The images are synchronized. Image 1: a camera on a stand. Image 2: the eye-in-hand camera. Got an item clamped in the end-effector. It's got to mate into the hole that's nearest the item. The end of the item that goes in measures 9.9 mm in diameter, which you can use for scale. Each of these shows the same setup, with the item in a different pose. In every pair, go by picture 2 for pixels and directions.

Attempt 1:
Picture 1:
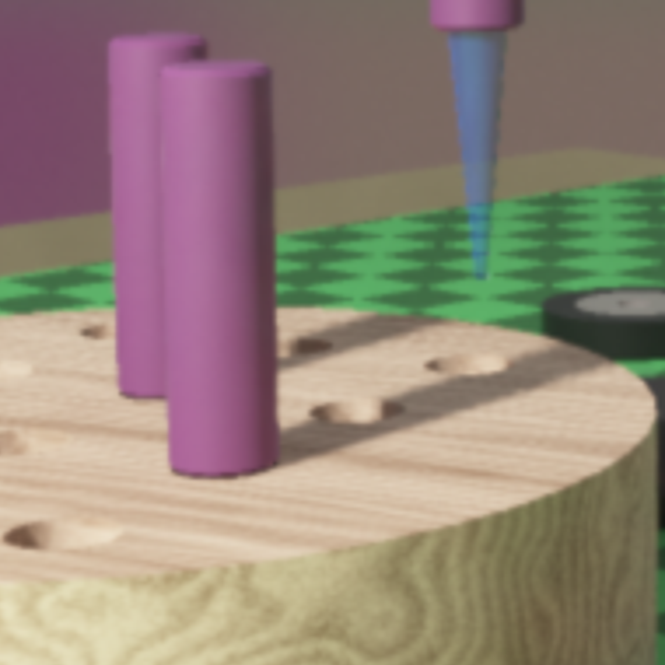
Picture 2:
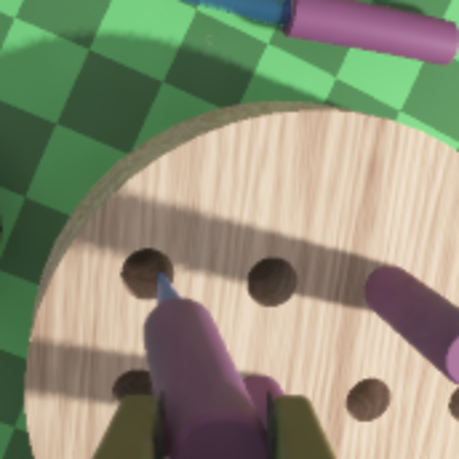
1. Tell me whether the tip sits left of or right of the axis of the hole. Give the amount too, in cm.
0.33 cm right
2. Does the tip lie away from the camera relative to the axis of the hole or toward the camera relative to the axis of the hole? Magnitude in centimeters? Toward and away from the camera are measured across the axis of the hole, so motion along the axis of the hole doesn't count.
0.27 cm toward
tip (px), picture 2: (160, 276)
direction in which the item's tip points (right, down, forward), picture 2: [-0.16, -0.29, 0.94]

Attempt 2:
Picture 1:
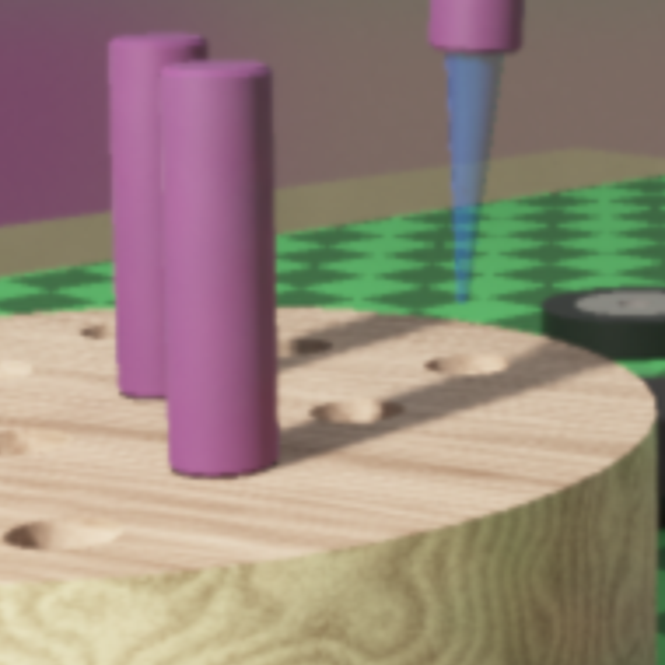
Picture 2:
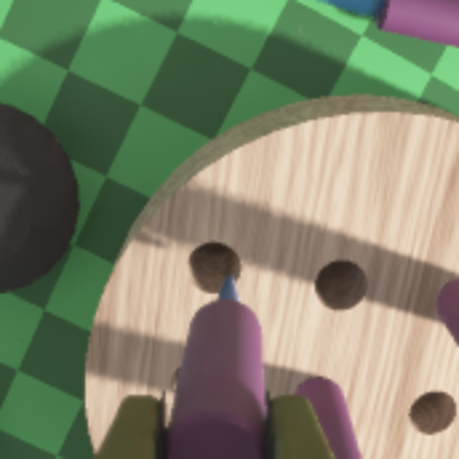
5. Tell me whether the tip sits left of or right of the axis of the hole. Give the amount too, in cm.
0.45 cm right
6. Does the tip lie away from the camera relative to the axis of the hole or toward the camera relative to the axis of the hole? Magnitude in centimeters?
0.09 cm toward
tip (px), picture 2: (230, 278)
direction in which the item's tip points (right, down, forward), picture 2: [0.03, -0.28, 0.96]
